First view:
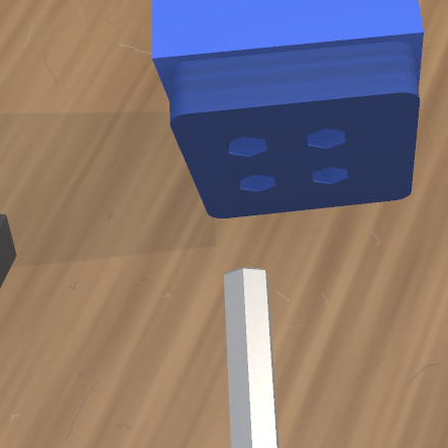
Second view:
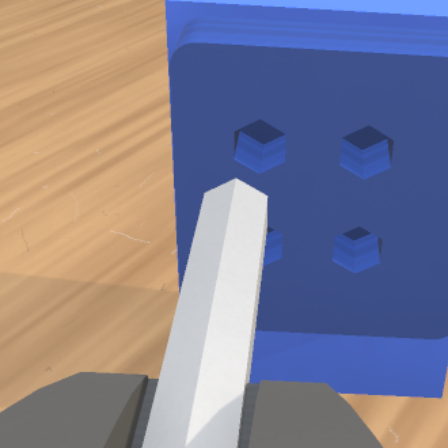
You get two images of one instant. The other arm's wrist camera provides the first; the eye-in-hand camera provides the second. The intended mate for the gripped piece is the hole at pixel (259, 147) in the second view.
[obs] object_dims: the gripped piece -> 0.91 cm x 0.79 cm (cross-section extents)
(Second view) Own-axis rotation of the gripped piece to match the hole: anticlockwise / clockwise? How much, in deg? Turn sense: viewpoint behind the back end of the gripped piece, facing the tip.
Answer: 0°
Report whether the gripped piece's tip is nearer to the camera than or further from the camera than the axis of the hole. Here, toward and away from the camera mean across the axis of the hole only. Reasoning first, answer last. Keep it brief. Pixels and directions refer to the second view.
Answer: The second view: tip at [236, 208], hole at [259, 147]
The first view: tip at [246, 273], hole at [247, 146]
Let g be the gap along the axis, d the offset away from the second view's camera, and s the offset to the right in the second view
s ≈ -1.8 mm
In the second view it looks 8.1 mm out along the axis: 0.43 g + 0.9 d + 0.01 s = 8.1
In the first view it looks 24.4 mm out along the axis: 0.88 g + 0.47 d + 0.02 s = 24.4
Solving: g = 30.8 mm, d = -5.7 mm
=> Nearer
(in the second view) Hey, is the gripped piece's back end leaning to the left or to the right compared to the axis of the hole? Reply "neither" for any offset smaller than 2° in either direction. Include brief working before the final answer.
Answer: Tip at [236, 208]
30 mm back along its center line: [210, 356]
If it were straight, that would be at [210, 356]
The difference has a component of 0.0 px to the left
At about 10.1 px/mm, that's 0.0 / 10.1 = 0.0 mm
Its back end leans asin(0.0 / 30) = 0° that way
=> neither
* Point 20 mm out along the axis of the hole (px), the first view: [252, 233]
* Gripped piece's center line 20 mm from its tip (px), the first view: [251, 377]
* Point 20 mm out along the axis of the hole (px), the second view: [250, 208]
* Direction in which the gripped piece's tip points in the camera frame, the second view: [0.01, -0.59, 0.81]
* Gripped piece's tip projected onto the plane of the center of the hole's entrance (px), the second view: [253, 111]
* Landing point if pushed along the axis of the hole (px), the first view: [238, 134]
